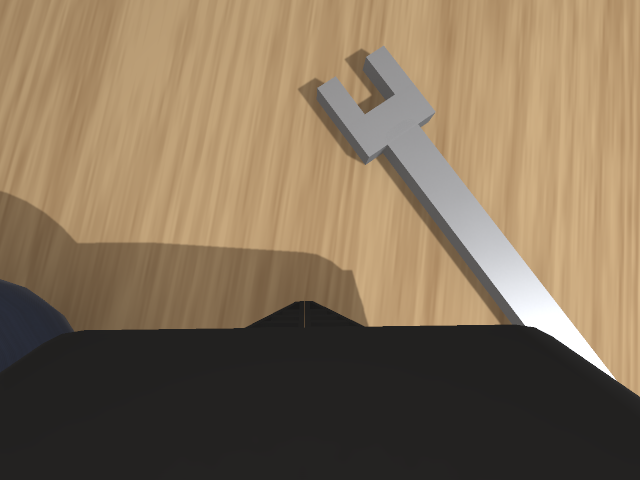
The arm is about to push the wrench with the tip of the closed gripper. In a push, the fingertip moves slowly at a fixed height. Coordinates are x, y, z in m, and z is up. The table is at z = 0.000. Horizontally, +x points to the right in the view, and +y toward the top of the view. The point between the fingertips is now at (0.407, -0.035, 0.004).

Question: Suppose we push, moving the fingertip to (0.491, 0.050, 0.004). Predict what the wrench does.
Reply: It slides, and turns clockwise by about 30° (seen from above).
